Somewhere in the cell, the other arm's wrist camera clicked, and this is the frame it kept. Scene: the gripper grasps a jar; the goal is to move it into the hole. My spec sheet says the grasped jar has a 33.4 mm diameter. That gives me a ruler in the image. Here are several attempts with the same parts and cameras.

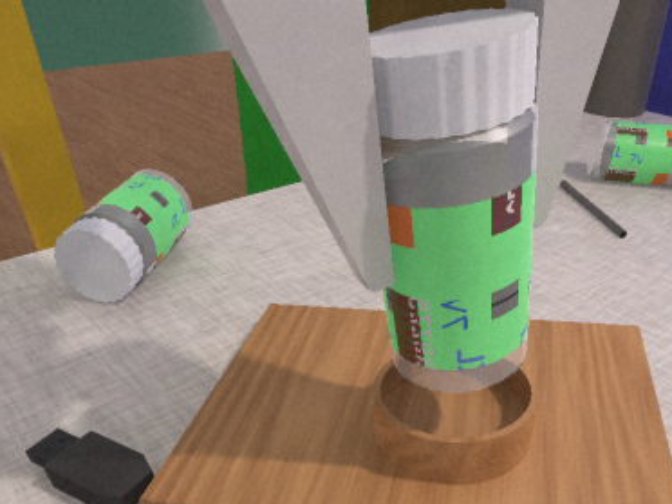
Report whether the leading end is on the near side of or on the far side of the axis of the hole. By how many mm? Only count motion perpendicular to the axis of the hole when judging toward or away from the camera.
Near side, 3 mm
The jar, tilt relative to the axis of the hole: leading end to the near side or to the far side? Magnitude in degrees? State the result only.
Far side, 3°
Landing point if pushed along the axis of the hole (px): (456, 394)

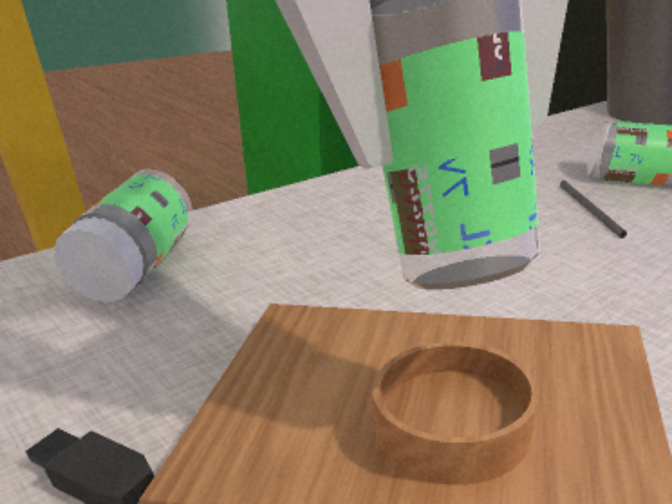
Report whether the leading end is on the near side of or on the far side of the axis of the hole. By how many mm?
Far side, 7 mm
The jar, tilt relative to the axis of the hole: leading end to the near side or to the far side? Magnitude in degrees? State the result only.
Near side, 14°
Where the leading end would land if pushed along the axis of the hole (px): (463, 371)

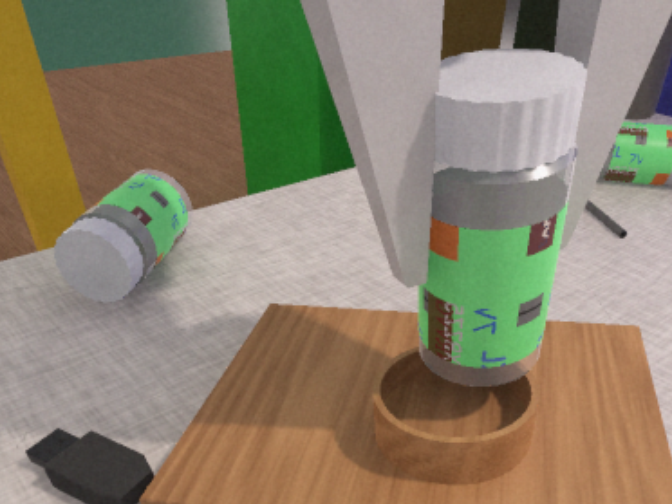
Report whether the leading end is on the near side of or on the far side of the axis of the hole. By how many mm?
Far side, 12 mm
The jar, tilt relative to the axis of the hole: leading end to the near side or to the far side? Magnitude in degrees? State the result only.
Far side, 6°
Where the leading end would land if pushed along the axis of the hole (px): (477, 363)
